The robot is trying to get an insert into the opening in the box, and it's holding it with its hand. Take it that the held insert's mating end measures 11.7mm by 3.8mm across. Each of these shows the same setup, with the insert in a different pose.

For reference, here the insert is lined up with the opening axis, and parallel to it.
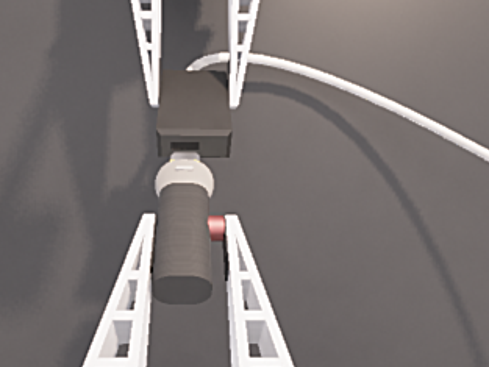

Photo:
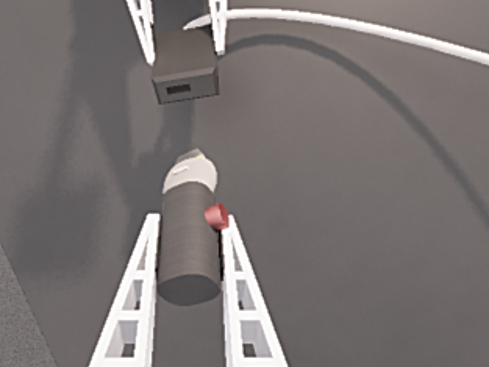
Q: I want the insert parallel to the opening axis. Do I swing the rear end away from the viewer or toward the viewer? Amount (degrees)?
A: 0.0 degrees
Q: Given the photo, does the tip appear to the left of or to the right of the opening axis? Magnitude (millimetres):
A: 6.1 mm right
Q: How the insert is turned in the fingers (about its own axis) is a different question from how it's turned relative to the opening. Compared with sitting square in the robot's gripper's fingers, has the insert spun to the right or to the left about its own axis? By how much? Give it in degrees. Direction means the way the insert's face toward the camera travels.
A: 30.1 degrees left
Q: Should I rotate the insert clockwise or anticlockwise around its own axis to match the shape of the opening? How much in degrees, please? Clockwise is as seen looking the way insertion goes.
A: 18.6 degrees clockwise
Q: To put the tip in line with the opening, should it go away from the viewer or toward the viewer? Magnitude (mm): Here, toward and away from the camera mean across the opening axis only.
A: 2.0 mm toward
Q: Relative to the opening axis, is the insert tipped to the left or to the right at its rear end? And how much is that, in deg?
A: 0.0 degrees
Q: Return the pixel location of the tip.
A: [190, 154]
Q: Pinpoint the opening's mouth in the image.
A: [178, 89]
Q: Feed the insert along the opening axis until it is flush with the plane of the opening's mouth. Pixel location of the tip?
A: [190, 93]

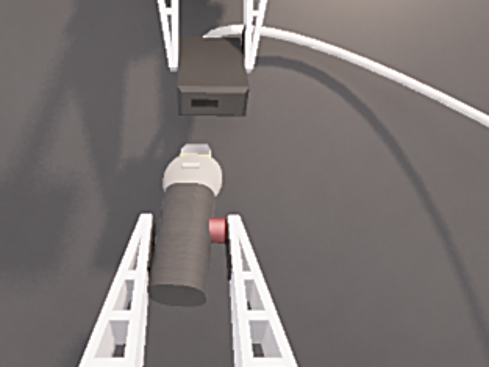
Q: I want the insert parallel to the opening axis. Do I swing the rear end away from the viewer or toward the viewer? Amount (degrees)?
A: 7.3 degrees toward
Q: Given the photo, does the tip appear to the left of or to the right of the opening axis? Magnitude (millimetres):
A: 3.6 mm left
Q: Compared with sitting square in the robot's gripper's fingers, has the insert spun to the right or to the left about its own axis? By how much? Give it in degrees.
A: 6.8 degrees left
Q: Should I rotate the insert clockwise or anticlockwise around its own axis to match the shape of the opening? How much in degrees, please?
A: 6.4 degrees clockwise
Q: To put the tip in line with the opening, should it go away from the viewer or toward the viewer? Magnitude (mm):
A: 2.5 mm toward
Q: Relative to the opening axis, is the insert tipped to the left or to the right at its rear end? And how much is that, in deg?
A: 6.2 degrees left
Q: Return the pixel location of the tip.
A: [197, 146]
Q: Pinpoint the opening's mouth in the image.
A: [204, 103]
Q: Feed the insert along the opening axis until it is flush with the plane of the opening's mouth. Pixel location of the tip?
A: [196, 108]

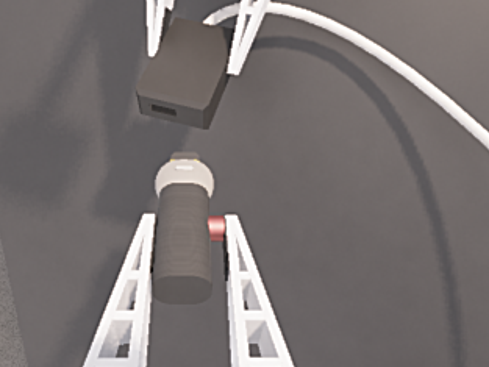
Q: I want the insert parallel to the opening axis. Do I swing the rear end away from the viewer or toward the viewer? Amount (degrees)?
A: 18.7 degrees away
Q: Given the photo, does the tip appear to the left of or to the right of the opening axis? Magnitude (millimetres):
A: 16.3 mm right
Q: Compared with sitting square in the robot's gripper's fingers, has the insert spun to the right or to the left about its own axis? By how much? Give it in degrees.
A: 0.0 degrees
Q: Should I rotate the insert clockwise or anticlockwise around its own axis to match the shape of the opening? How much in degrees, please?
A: 0.0 degrees
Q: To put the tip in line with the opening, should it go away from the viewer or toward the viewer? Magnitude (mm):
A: 2.9 mm toward
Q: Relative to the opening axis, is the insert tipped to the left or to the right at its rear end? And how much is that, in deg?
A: 12.9 degrees right
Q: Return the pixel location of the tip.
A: [185, 154]
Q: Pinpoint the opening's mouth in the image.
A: [162, 110]
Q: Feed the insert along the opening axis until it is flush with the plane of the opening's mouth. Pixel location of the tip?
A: [195, 130]

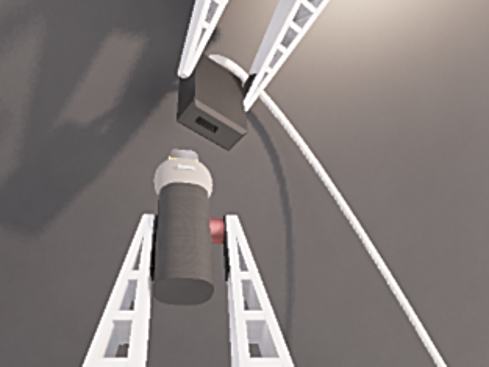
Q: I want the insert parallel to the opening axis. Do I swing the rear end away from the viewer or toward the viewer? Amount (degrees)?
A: 1.3 degrees toward
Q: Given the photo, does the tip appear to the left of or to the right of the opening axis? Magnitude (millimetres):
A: 10.2 mm left
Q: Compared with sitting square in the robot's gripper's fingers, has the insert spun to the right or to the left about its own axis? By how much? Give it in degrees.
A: 8.4 degrees right
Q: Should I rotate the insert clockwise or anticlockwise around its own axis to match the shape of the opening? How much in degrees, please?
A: 25.6 degrees clockwise
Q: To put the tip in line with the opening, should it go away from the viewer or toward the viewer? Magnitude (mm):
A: 6.4 mm away
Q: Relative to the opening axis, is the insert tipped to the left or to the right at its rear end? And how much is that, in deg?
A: 1.9 degrees right
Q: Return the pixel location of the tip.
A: [183, 152]
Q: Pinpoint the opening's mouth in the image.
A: [206, 124]
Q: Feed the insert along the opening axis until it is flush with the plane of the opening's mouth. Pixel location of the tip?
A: [185, 113]

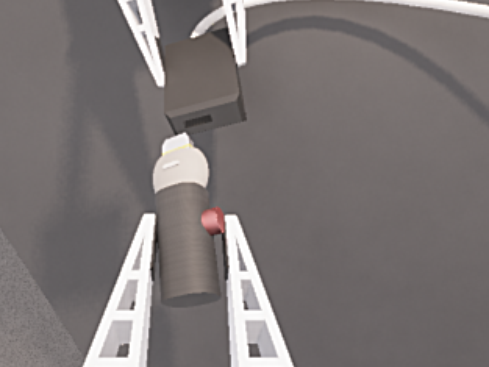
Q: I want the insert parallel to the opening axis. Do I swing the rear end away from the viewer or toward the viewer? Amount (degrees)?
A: 9.5 degrees toward
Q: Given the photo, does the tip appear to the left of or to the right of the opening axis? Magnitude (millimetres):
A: 8.8 mm left
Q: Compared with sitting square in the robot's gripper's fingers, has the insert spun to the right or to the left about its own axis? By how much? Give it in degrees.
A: 27.0 degrees left
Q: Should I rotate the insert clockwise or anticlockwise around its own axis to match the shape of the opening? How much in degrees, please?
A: 9.7 degrees clockwise
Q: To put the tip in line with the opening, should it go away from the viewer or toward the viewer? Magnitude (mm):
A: 1.8 mm away
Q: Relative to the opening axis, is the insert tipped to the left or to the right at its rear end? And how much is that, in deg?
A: 3.0 degrees right
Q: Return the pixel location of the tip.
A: [176, 138]
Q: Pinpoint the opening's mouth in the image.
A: [197, 121]
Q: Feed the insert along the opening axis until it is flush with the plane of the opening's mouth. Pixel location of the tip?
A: [176, 119]

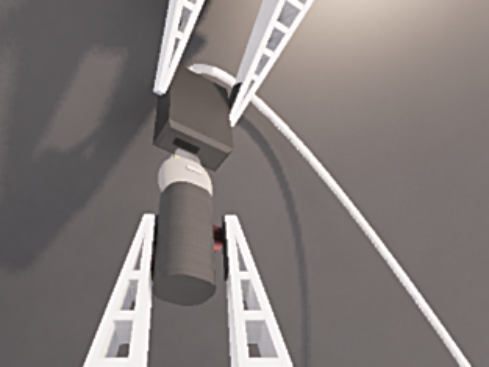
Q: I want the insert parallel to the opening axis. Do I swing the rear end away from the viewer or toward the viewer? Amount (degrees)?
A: 0.2 degrees toward
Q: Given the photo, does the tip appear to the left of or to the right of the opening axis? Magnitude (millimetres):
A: 0.0 mm
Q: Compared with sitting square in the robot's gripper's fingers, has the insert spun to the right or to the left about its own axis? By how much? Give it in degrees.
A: 29.1 degrees right
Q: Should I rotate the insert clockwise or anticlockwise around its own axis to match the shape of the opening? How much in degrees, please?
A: 0.0 degrees
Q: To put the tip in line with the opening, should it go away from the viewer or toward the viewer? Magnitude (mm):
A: 0.1 mm away
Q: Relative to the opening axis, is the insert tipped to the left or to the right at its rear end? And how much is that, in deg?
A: 0.3 degrees right
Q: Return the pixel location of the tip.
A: [185, 154]
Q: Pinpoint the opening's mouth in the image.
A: [186, 146]
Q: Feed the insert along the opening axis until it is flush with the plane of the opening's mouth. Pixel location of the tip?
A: [186, 145]

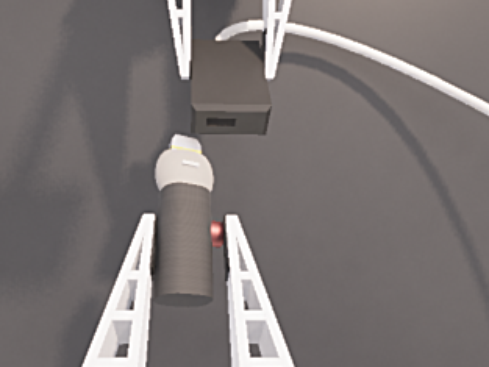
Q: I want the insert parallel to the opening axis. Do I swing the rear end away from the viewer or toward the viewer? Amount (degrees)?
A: 11.2 degrees toward
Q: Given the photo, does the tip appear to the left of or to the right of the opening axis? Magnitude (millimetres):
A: 14.6 mm left
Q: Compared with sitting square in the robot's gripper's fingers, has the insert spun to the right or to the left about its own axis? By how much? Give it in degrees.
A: 19.2 degrees right
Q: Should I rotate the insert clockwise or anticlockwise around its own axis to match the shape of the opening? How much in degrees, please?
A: 19.2 degrees anticlockwise
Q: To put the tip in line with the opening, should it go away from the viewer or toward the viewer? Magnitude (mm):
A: 2.2 mm toward
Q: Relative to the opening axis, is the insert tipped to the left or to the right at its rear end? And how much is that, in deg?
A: 0.2 degrees left
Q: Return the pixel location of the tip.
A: [185, 138]
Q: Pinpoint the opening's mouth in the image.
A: [221, 122]
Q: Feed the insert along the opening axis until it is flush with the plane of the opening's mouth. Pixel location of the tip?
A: [185, 127]
